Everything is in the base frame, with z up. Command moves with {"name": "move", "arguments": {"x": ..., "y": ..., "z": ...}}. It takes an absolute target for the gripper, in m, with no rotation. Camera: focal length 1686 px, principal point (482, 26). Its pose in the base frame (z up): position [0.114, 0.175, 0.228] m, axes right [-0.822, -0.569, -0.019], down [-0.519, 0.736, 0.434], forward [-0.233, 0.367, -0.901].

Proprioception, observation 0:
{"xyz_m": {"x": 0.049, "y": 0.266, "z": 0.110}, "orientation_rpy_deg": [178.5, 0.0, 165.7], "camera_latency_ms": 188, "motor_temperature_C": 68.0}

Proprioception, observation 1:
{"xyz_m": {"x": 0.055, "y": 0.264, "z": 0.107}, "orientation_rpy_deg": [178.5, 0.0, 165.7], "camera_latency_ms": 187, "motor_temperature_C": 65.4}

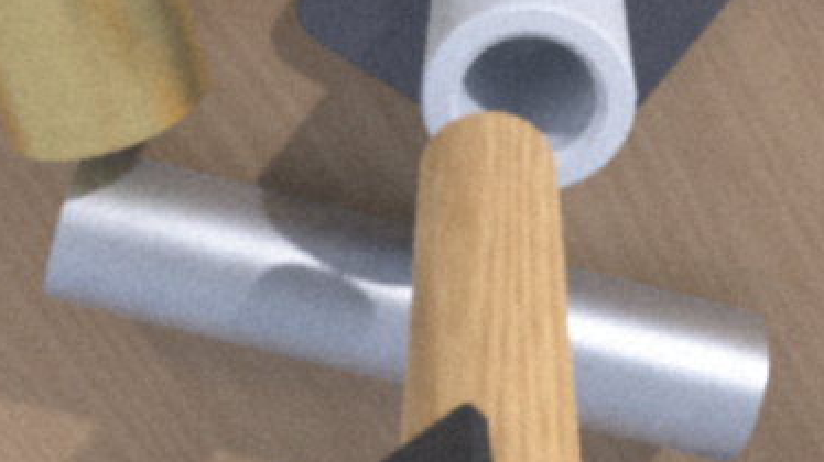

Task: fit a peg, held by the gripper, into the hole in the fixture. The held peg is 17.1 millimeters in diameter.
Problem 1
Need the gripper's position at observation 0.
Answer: {"x": 0.049, "y": 0.266, "z": 0.110}

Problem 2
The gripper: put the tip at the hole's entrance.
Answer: {"name": "move", "arguments": {"x": 0.054, "y": 0.256, "z": 0.099}}

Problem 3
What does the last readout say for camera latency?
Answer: 187 ms
